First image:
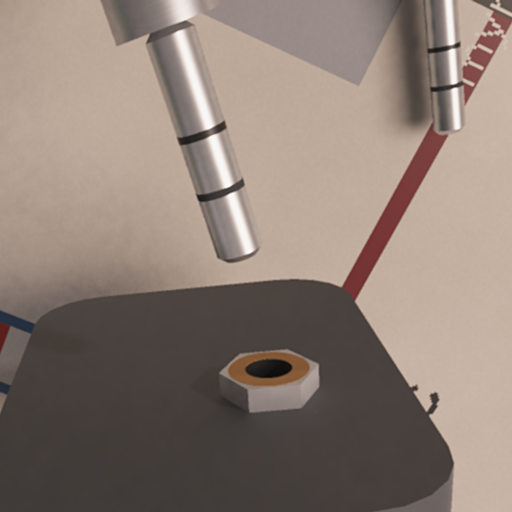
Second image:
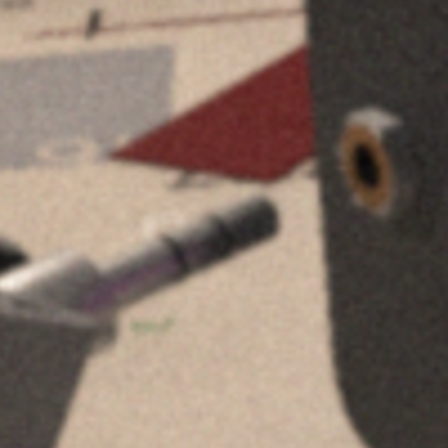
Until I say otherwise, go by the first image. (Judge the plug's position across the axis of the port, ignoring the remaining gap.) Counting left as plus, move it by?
-2.8 mm
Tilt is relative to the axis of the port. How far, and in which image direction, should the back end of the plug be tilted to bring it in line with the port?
14° to the right
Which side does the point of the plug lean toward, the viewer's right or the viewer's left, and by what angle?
The viewer's right, 14°
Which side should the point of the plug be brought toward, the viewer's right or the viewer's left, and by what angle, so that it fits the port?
The viewer's left, 14°
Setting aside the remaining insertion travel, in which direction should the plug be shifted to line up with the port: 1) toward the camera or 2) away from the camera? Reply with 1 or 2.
1
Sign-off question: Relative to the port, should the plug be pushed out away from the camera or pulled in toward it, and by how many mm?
In toward the camera, 0.8 mm
